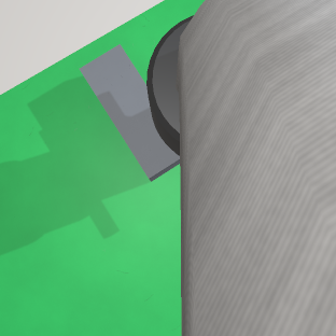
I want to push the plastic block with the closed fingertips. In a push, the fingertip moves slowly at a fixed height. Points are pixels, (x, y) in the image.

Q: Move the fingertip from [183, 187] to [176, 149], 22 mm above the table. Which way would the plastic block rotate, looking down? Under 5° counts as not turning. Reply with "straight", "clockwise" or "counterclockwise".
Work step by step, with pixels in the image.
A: In the image, it goes mostly up.
The center of mass is at [136, 116].
The push's line passes right of the center of mass.
Pushing up, right of the center of mass, turns it counterclockwise.
Answer: counterclockwise
